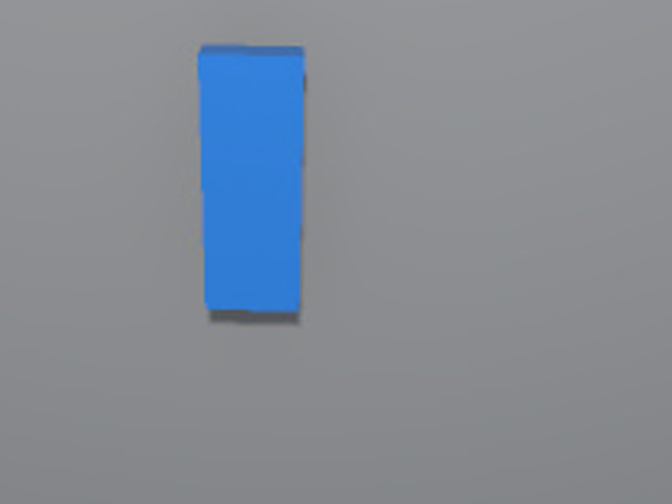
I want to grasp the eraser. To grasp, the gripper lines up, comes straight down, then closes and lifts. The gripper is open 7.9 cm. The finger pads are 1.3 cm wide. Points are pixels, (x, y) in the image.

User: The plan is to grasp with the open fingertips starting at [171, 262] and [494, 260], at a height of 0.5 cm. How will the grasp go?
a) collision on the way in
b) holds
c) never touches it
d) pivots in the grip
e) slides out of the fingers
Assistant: b
